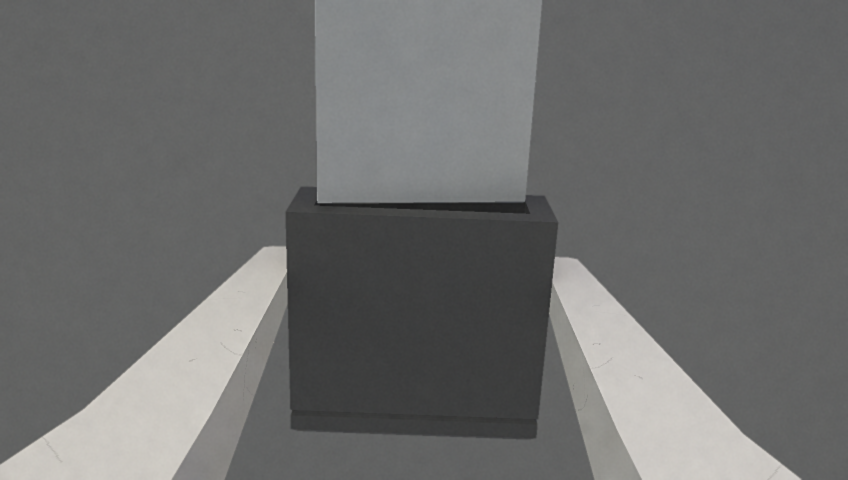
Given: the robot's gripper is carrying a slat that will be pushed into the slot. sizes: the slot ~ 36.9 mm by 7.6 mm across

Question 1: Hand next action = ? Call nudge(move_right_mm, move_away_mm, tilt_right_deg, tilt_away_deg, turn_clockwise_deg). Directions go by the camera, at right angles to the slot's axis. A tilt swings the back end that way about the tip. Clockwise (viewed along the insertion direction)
nudge(0.4, -0.1, 0, 0, 9)
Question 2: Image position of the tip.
x=420, y=197
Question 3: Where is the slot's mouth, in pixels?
x=422, y=203
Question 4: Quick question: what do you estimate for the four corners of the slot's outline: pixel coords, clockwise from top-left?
x=320, y=193, x=525, y=201, x=530, y=213, x=313, y=205
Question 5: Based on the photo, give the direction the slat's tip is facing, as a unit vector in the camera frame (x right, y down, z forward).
[-0.04, 0.94, 0.33]
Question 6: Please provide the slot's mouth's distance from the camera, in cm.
13.2 cm
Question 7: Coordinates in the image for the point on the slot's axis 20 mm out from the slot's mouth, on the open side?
x=426, y=87
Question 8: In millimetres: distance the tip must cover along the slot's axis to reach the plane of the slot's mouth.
0.9 mm
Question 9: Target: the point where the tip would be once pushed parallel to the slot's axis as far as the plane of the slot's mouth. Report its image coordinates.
x=420, y=203
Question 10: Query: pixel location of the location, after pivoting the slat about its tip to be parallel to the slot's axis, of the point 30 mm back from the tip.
x=427, y=19
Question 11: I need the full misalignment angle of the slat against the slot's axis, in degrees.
0°
